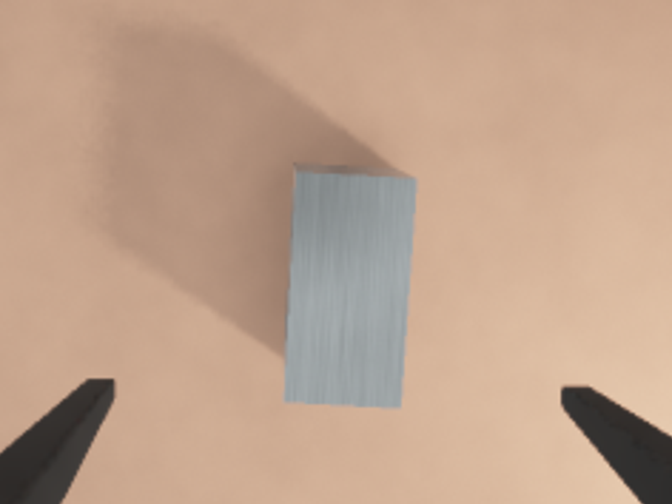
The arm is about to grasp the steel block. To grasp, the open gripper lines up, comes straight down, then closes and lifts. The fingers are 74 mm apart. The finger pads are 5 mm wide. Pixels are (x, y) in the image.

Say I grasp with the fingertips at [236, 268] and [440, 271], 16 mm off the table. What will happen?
It's held firmly, and lifts cleanly.
